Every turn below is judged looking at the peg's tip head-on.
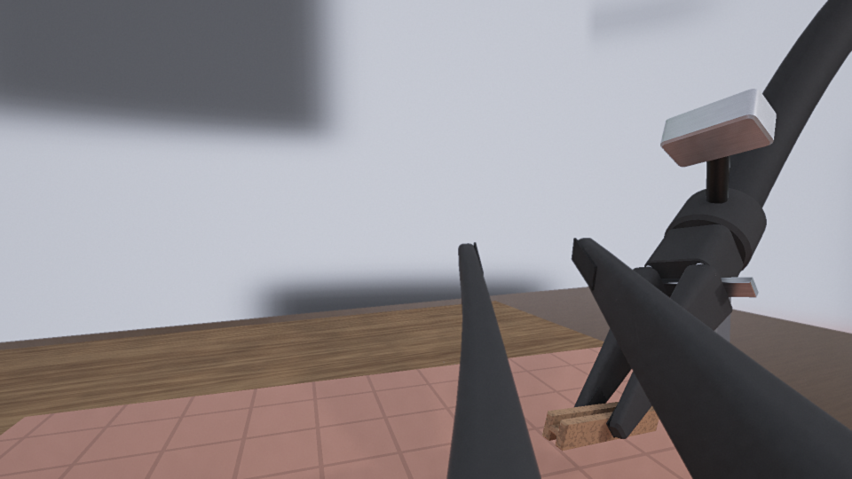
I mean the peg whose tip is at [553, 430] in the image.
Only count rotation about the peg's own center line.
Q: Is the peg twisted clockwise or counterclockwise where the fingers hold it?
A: clockwise
